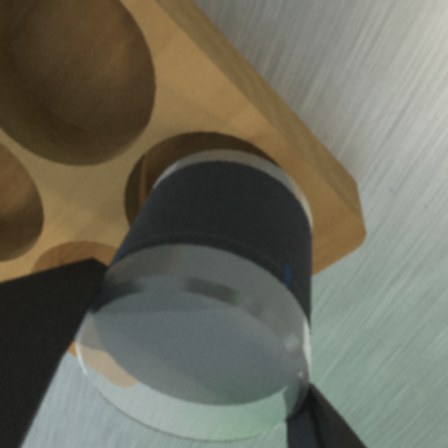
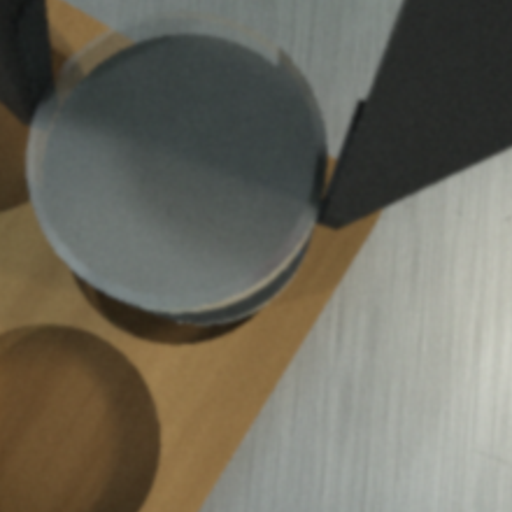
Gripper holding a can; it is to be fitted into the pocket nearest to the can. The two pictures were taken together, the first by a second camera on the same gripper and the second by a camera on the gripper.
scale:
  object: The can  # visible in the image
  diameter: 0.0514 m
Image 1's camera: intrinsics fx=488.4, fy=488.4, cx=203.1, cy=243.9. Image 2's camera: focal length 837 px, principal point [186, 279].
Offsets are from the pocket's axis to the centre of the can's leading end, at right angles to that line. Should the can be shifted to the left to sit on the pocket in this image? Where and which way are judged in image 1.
Yes
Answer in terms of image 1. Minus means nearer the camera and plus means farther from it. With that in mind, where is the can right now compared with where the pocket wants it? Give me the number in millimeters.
-2.0 mm
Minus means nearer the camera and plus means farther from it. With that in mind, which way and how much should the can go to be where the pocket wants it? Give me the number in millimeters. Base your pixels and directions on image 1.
+2.0 mm
